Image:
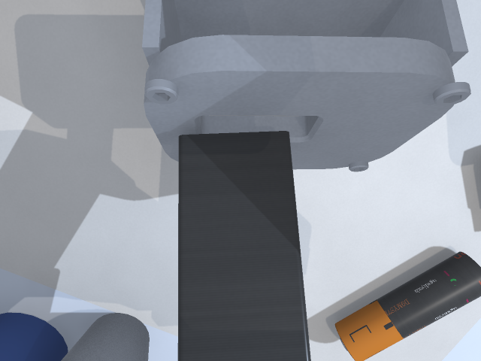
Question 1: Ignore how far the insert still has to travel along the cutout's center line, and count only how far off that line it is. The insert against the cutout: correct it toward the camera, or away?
toward the camera

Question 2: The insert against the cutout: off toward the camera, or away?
away

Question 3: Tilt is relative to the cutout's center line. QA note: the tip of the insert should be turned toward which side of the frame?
Right

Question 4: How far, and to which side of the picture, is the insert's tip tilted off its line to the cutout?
1.8° to the left

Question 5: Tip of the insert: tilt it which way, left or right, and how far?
1.8° to the right

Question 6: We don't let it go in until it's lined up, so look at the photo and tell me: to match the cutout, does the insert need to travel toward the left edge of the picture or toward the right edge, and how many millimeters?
Toward the right edge, 5.7 mm
